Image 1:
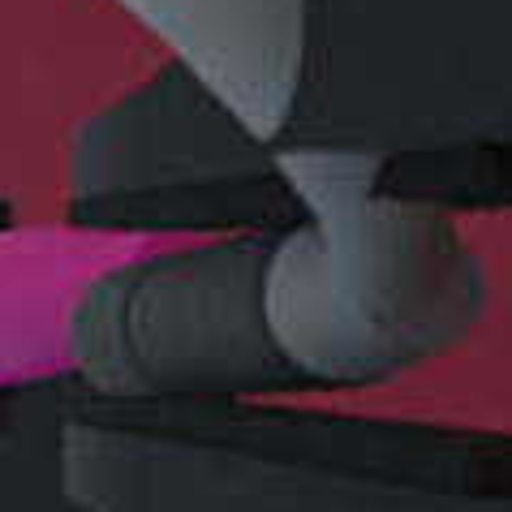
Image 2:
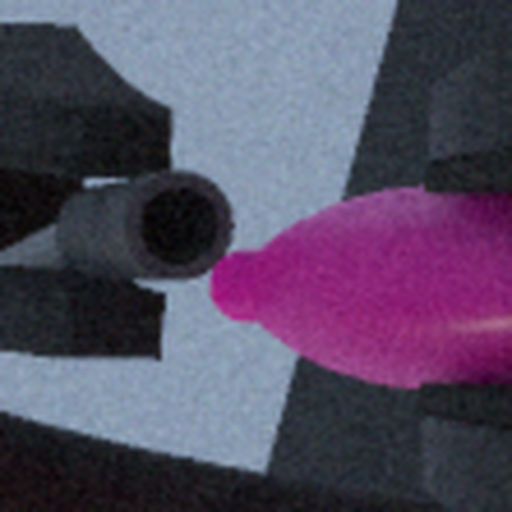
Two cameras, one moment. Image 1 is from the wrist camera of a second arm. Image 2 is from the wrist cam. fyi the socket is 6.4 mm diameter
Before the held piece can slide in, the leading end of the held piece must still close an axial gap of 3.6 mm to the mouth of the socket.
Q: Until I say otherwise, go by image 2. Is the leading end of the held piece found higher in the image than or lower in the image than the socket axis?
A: lower
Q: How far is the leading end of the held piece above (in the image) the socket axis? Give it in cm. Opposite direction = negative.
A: -0.5
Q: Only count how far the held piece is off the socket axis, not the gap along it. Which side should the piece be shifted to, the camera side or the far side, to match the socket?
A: The camera side, 4 mm.
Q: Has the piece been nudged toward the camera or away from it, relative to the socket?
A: Away from it
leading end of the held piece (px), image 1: (176,266)
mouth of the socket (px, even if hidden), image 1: (138,333)
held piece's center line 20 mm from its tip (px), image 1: (59,295)
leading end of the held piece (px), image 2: (244,285)
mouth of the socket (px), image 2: (179,225)
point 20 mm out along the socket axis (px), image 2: (267,217)
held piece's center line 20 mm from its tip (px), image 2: (345,286)
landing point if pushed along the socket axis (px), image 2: (228,285)
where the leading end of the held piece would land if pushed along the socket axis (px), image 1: (202,260)
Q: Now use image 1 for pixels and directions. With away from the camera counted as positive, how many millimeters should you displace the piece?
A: -5 mm
